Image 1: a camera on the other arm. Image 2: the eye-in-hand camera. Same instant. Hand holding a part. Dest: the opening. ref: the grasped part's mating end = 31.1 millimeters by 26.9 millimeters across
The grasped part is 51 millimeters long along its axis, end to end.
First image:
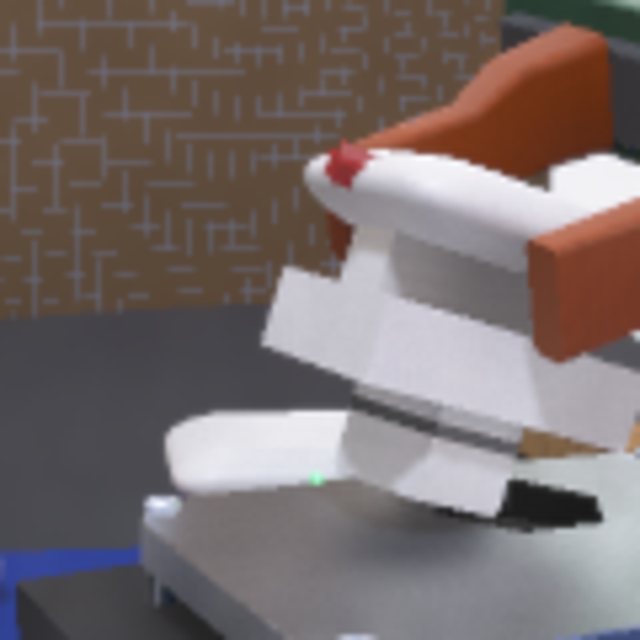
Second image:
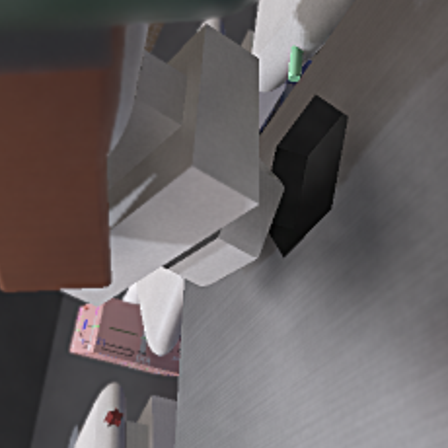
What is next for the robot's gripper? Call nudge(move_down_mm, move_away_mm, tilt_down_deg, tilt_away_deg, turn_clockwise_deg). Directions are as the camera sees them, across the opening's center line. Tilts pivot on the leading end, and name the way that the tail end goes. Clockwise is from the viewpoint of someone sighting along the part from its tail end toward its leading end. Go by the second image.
nudge(-12.5, -15.4, 12, 11, -1)
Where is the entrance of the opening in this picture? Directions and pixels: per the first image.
(518, 504)
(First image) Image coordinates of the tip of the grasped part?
(413, 488)
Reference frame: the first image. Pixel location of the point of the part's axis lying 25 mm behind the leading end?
(459, 340)
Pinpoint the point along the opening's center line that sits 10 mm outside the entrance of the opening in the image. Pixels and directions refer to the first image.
(522, 446)
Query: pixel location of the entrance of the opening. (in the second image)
(300, 173)
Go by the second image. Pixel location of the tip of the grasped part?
(233, 220)
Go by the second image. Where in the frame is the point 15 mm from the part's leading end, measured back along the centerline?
(176, 189)
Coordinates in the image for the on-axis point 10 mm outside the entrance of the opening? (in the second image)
(250, 159)
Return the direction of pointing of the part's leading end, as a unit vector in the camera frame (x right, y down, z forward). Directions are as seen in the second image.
[0.84, 0.46, 0.29]
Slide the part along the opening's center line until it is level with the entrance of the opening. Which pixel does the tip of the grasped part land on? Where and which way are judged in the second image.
(252, 225)
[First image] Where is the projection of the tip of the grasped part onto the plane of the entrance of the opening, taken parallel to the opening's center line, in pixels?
(412, 514)
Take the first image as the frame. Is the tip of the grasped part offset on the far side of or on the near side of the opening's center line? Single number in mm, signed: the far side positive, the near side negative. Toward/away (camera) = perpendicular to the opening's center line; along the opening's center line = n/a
-10
